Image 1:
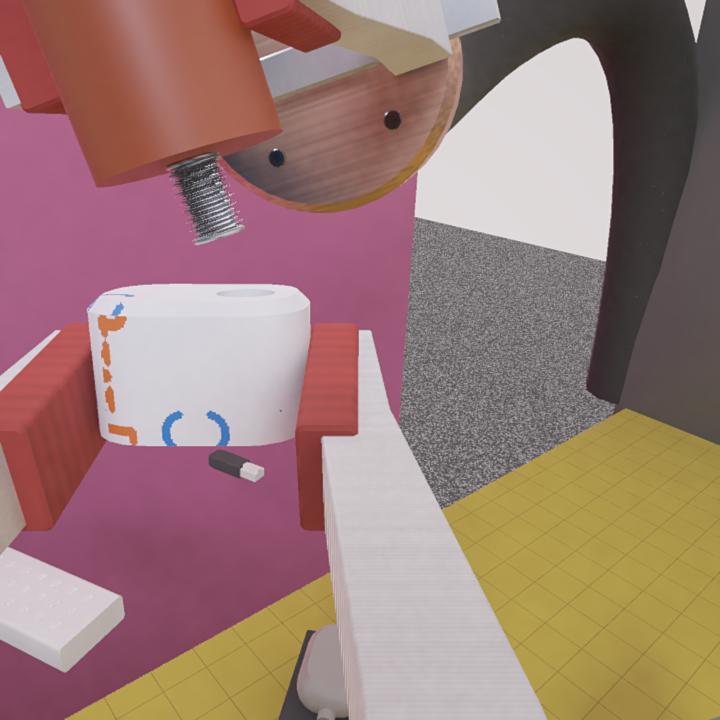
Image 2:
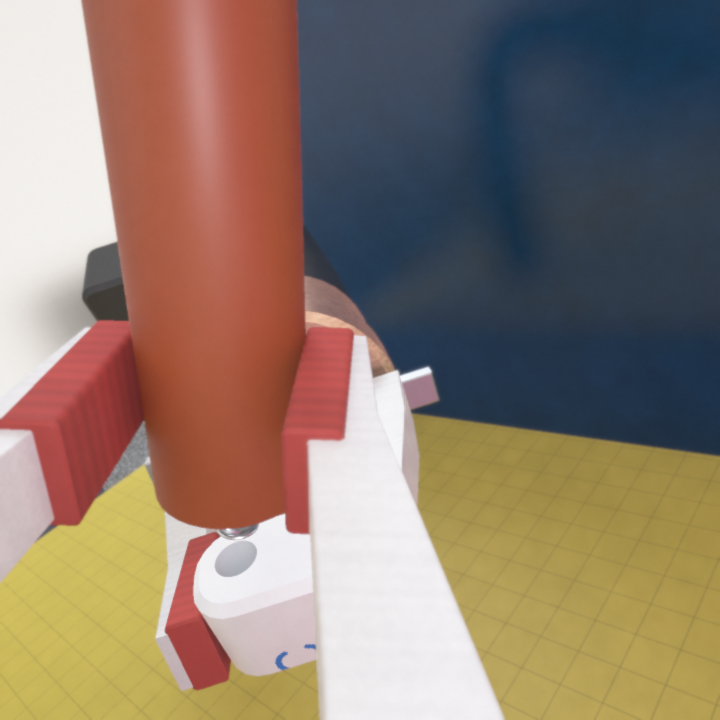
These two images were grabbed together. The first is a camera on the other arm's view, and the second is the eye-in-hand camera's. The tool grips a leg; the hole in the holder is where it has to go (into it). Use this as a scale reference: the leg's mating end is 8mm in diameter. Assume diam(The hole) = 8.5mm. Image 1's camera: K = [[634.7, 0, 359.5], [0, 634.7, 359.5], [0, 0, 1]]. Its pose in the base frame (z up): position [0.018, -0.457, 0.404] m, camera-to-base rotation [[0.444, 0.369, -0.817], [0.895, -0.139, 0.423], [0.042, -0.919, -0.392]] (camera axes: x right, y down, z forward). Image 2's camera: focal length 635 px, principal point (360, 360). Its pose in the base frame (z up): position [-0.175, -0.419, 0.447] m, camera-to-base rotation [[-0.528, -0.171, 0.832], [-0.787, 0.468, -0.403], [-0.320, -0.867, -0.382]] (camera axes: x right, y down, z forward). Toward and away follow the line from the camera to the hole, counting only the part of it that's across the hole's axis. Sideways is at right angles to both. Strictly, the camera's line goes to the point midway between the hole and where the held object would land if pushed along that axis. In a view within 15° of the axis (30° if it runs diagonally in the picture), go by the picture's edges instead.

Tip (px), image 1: (220, 237)
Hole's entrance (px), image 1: (245, 293)
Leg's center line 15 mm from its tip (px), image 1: (181, 130)
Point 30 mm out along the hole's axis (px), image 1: (236, 70)
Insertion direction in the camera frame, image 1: [0.00, 0.97, 0.24]
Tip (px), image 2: (238, 526)
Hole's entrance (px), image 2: (235, 558)
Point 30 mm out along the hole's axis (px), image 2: (170, 440)
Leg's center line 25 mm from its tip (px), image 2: (227, 409)
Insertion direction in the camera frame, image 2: [0.26, 0.81, 0.52]
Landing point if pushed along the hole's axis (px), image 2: (253, 554)
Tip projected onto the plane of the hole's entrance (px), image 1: (223, 292)
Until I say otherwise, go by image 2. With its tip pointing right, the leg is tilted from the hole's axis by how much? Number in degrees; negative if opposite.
-16.8
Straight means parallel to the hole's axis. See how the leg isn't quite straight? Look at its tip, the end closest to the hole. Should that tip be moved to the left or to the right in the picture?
Right
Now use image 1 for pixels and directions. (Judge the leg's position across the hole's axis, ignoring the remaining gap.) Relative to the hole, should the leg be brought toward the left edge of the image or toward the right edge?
It should be brought toward the right edge.
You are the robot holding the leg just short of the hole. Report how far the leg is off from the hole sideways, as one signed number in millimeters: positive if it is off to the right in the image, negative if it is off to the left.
-3.3 mm
